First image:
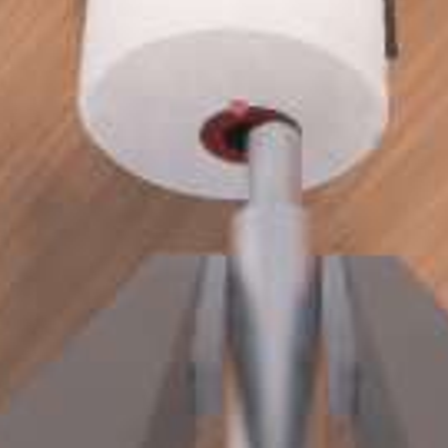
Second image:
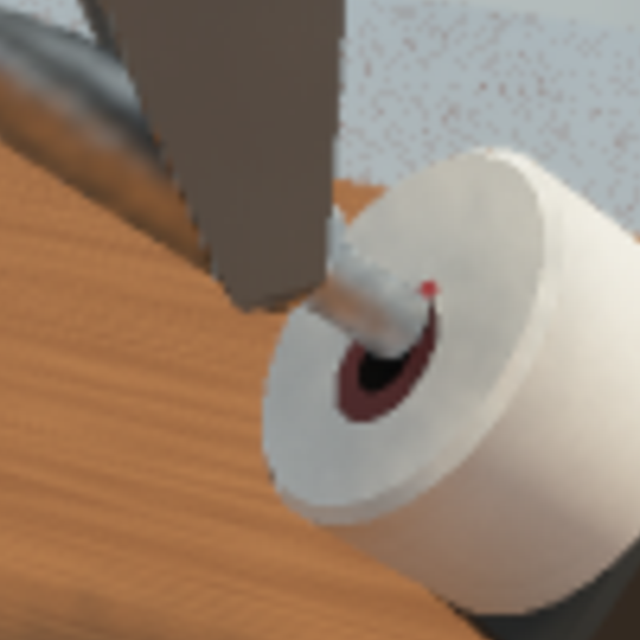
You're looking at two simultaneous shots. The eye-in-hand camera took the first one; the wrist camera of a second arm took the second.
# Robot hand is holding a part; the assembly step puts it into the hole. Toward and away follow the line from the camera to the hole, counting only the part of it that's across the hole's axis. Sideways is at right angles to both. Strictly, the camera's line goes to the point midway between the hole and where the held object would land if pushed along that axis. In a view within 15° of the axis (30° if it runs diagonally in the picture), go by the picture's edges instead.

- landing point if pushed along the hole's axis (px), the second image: [424, 340]
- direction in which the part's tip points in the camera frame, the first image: [0.00, -0.92, 0.40]
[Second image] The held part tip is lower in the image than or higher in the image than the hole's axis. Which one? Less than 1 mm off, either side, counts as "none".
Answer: higher
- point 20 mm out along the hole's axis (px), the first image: [249, 308]
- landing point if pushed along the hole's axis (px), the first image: [274, 119]
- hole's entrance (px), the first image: [251, 137]
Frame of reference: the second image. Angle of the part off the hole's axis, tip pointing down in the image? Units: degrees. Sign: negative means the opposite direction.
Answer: 0
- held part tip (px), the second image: [409, 330]
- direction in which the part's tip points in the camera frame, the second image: [0.74, 0.45, 0.50]
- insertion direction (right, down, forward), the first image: [0.00, -0.92, 0.40]
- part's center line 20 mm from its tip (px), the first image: [274, 310]
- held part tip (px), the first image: [274, 132]
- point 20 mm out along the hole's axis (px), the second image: [185, 228]
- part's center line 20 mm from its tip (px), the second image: [205, 196]
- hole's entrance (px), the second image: [386, 358]
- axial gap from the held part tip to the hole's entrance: 1.6 mm
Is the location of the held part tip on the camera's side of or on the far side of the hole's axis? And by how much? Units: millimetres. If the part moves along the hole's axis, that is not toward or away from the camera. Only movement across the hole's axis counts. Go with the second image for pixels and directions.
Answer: 3.1 mm to the camera's side
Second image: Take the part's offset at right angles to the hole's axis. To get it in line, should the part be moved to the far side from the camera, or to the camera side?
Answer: To the far side from the camera, 3.1 mm.
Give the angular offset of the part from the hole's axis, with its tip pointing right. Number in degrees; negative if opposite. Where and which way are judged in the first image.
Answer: 0
